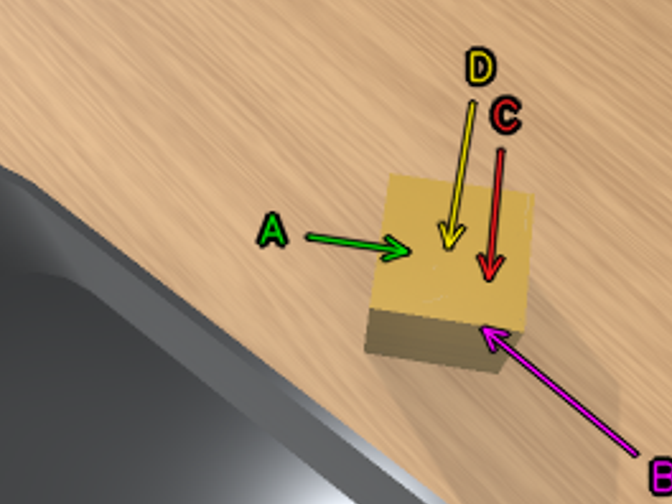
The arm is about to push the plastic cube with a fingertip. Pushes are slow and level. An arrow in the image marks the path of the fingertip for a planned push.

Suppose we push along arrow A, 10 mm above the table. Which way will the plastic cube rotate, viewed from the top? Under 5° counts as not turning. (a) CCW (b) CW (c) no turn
b
